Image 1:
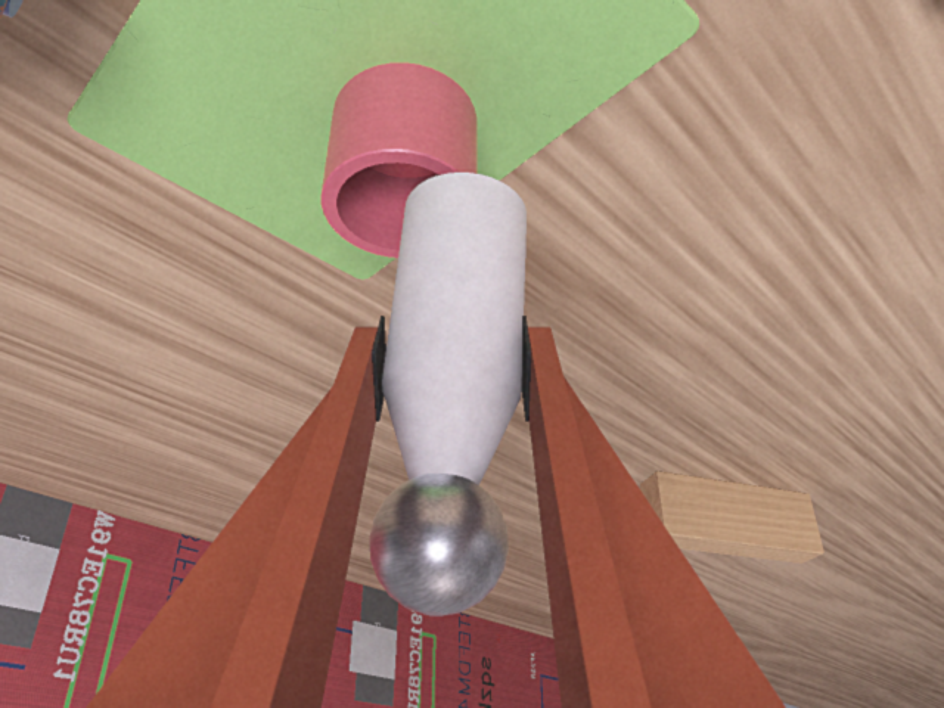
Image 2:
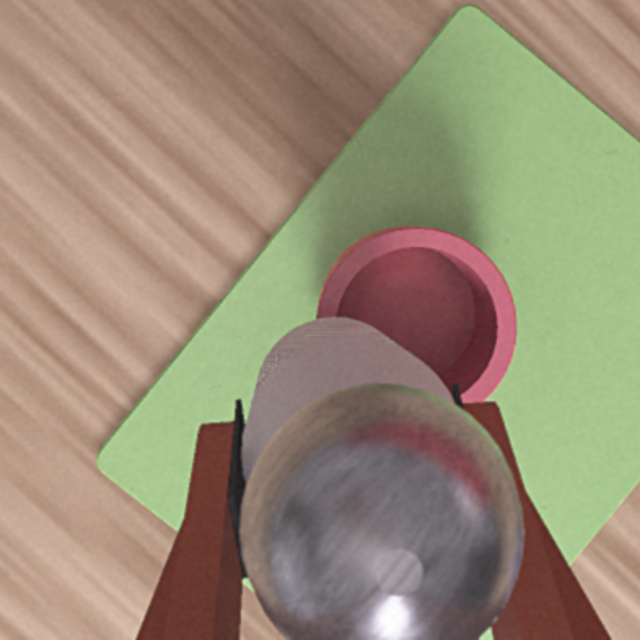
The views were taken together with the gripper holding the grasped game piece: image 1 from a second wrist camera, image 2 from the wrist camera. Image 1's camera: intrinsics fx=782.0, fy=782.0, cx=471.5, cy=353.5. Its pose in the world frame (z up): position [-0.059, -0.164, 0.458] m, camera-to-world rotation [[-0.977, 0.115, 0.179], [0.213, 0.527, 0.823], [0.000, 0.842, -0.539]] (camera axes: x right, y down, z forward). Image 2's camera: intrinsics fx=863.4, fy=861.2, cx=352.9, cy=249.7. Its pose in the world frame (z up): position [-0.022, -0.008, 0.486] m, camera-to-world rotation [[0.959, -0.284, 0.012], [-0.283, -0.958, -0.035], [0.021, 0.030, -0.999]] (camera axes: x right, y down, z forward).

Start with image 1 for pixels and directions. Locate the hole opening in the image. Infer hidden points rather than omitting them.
[399, 209]
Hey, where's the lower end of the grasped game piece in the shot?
[465, 213]
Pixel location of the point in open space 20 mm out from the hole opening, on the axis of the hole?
[395, 274]
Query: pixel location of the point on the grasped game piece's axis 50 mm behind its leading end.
[449, 416]
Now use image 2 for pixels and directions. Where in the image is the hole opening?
[416, 327]
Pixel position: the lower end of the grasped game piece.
[334, 395]
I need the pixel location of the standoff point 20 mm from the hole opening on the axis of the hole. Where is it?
[428, 342]
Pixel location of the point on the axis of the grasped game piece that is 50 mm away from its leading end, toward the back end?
[357, 460]
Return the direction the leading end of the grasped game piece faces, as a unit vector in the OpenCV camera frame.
[-0.08, 0.02, 1.00]
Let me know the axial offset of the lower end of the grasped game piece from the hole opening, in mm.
10 mm
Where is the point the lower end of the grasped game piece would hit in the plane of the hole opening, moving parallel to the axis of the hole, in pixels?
[334, 384]
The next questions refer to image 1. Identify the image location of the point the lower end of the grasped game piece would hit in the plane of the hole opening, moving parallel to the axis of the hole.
[466, 181]
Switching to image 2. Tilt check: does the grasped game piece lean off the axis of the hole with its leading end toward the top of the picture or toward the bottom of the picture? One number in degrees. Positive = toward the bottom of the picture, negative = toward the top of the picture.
+3
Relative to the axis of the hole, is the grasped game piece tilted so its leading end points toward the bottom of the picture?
Yes
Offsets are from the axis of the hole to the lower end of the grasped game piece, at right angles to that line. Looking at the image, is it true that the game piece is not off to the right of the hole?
Yes
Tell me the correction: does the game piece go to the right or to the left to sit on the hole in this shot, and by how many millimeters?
To the right, 15 millimeters
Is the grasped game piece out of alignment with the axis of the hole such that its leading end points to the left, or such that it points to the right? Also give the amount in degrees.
Left, 3 degrees
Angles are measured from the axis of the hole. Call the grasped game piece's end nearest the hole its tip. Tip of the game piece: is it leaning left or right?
Left.
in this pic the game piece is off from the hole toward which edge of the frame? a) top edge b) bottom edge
b
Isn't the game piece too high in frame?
No
